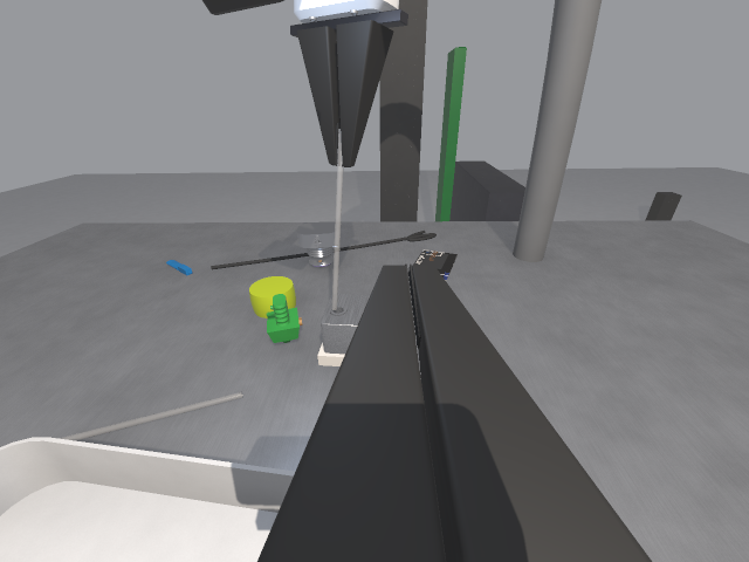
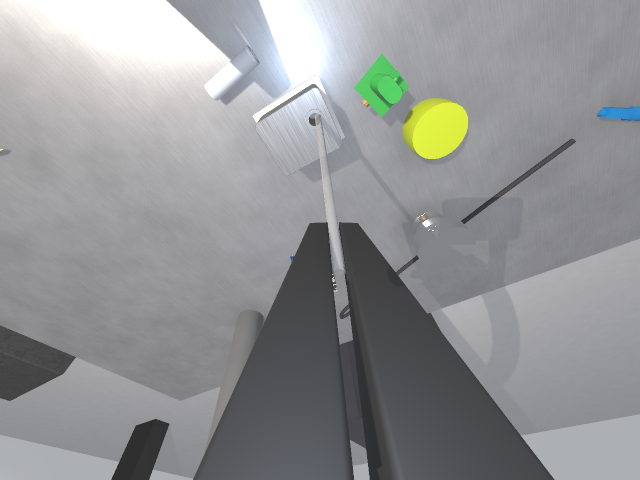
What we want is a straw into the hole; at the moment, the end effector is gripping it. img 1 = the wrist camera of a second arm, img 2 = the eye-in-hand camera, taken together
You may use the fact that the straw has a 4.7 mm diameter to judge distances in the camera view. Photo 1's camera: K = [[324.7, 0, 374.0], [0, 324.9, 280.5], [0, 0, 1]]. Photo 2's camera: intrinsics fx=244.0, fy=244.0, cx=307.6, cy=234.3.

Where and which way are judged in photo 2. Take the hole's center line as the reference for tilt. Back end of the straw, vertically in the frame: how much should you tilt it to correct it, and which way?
10°, up

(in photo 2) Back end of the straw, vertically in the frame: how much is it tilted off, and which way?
10°, down

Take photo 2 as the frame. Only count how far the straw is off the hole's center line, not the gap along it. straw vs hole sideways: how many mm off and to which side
2.4 mm, right

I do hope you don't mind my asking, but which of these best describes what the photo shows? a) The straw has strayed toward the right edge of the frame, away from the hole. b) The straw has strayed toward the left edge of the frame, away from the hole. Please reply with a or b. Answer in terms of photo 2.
a

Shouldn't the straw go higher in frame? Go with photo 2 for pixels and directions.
No

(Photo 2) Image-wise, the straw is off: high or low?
High

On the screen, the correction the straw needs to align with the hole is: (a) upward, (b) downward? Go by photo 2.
(b) downward
